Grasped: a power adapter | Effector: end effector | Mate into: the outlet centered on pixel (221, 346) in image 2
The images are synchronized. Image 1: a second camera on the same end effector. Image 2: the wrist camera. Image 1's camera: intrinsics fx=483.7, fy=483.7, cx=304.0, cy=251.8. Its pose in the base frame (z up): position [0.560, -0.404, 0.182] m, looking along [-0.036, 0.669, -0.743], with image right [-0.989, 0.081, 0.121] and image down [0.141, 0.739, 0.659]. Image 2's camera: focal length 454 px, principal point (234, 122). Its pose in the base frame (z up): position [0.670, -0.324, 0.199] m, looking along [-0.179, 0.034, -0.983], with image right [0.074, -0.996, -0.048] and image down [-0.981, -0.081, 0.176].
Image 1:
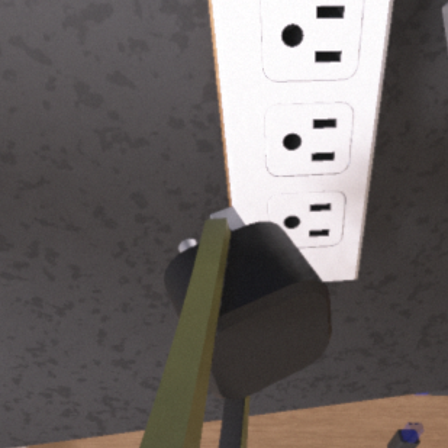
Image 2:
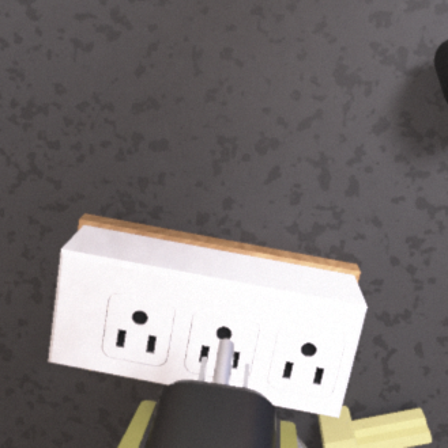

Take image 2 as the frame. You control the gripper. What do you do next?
Tilt the power adapter's rear end 3° right and 21° to the near side, pivoting on its tip. Roll it 6° clockwise, as seen from its rear end. Move the power adapter 1.9 mm left and 33.0 mm to the far side. Then push it straight in.
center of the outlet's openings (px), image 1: (309, 141)
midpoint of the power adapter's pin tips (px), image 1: (208, 236)
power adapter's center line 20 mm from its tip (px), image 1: (236, 285)
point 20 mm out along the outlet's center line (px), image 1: (317, 172)
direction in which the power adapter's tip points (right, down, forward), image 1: [-0.46, -0.61, 0.65]
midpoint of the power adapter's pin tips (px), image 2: (226, 355)
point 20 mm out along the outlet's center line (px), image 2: (217, 382)
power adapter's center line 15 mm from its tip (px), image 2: (218, 408)
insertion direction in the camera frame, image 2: [0.05, -0.18, 0.98]
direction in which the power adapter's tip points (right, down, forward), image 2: [0.12, -0.50, 0.86]
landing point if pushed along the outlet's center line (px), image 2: (234, 272)
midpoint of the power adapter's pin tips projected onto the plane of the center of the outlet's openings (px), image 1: (212, 147)
